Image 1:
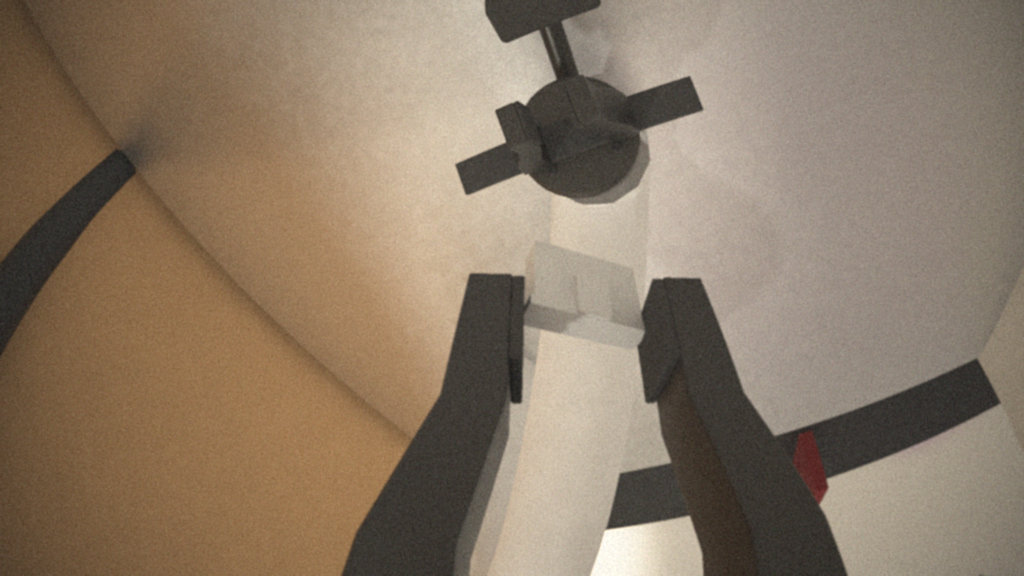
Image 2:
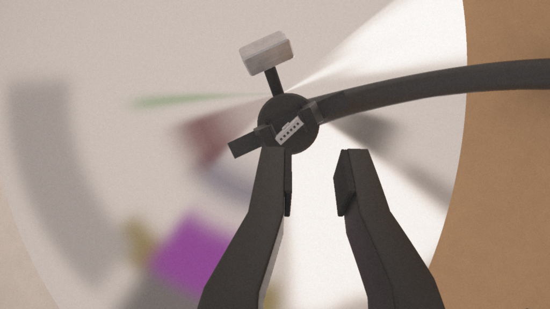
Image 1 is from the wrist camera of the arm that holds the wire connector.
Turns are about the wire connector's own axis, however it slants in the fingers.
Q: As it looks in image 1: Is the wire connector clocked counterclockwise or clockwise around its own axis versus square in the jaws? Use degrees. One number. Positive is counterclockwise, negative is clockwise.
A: -19

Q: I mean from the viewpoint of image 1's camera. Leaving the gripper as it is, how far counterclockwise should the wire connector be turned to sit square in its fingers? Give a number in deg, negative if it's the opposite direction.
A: 19

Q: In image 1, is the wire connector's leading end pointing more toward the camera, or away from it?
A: away
